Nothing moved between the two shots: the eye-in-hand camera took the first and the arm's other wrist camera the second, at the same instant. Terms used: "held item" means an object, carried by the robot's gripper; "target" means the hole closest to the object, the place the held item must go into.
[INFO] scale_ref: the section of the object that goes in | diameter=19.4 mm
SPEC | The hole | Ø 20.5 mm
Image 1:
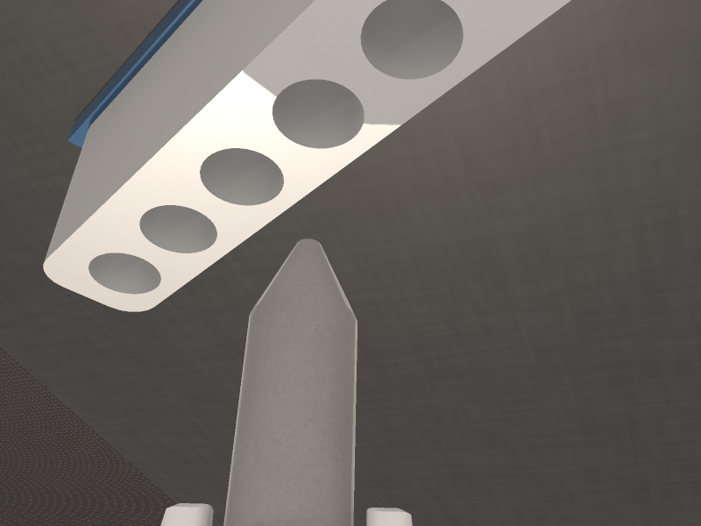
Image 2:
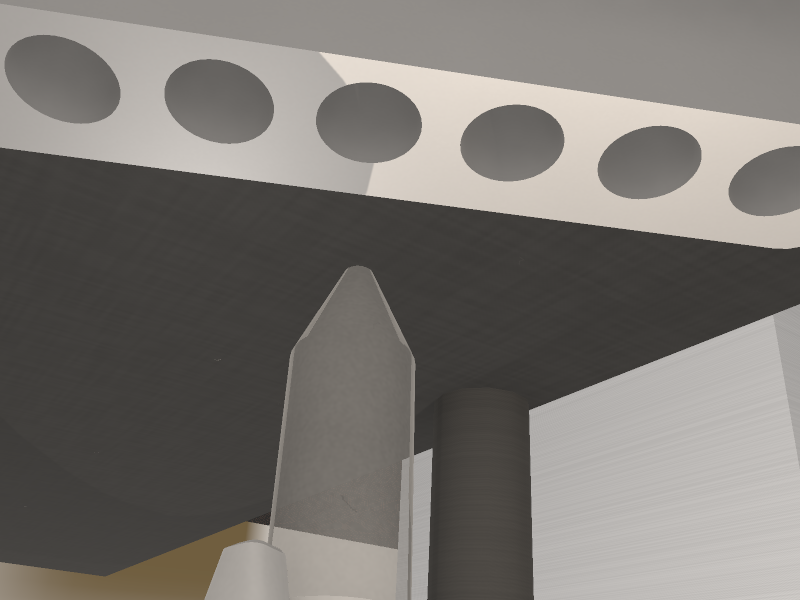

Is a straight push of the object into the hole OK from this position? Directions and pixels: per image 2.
Yes. It's lined up and straight, so guide it straight in.
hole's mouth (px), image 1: (318, 115)
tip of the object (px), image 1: (308, 246)
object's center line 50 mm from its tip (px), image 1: (290, 504)
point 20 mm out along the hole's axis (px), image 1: (313, 182)
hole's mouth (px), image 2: (369, 124)
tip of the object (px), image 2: (358, 274)
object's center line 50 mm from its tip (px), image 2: (338, 571)
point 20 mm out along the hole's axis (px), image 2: (363, 200)
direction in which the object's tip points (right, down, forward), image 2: [0.02, -0.80, 0.60]
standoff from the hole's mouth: 36.8 mm
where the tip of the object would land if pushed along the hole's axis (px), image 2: (368, 124)
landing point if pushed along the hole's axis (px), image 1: (318, 115)
